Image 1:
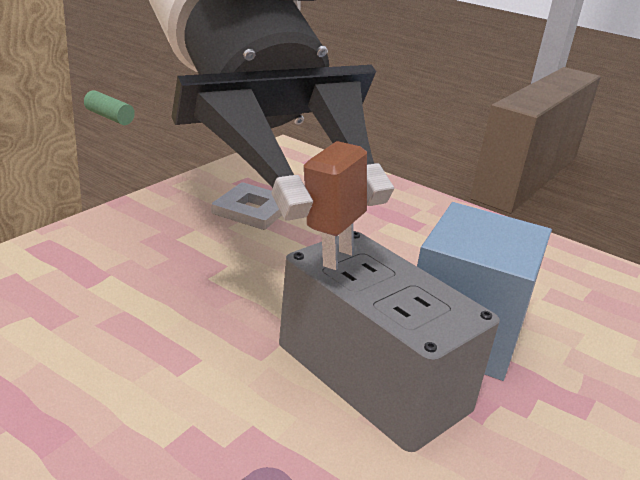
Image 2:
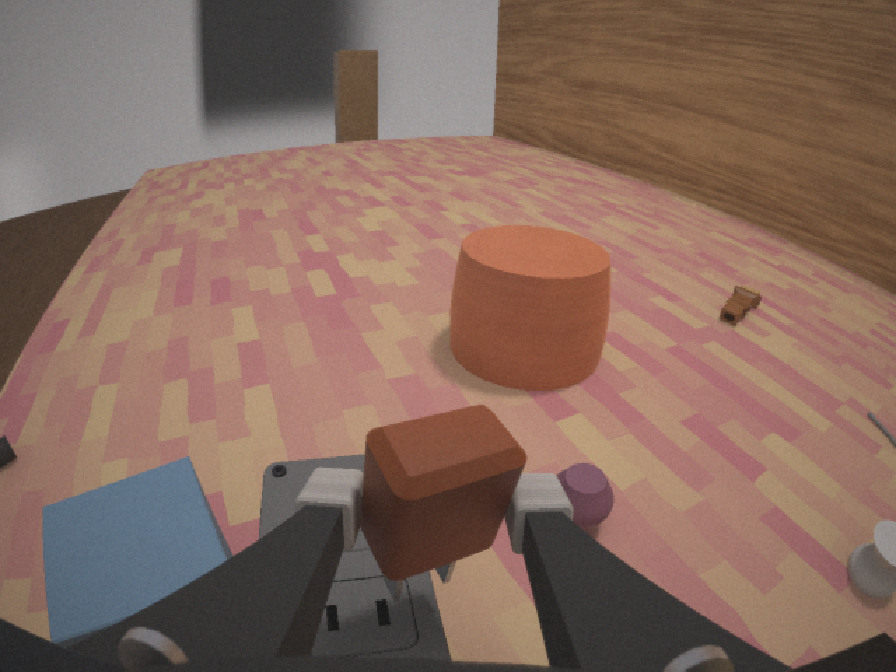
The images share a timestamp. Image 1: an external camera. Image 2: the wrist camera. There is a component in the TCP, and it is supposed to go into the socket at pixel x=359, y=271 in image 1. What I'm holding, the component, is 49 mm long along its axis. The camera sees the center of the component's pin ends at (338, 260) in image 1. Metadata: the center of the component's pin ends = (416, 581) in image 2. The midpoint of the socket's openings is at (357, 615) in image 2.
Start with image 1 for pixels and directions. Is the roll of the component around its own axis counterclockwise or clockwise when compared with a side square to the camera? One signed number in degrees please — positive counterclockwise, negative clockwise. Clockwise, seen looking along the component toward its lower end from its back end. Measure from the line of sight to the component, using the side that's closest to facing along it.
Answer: -33
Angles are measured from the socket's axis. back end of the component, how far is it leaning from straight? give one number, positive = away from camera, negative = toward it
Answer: -3°
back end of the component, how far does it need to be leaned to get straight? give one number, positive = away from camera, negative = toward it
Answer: +3°
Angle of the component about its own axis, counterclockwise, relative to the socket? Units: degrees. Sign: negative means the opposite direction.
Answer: 15
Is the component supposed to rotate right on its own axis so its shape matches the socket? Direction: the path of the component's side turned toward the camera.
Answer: No
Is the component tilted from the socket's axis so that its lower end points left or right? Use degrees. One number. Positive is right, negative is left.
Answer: 7
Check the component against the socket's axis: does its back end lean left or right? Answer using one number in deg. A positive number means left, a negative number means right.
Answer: 7
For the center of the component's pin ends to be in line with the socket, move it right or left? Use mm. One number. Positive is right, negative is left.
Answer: 9.4
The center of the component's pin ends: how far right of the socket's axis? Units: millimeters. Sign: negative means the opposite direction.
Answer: -9.4
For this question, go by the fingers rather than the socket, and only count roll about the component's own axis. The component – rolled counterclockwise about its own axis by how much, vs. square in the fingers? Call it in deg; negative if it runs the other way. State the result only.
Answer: 28
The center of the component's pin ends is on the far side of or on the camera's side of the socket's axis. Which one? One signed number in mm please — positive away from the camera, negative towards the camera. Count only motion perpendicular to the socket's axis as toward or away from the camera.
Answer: -12.0
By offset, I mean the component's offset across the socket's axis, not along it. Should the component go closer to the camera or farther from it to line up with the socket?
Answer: Farther
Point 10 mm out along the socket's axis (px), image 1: (362, 252)
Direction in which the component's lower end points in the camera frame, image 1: [0.04, 0.85, 0.52]
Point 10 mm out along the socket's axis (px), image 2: (352, 596)
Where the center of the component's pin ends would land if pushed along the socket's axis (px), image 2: (417, 604)
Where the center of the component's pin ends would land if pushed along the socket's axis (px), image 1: (335, 283)
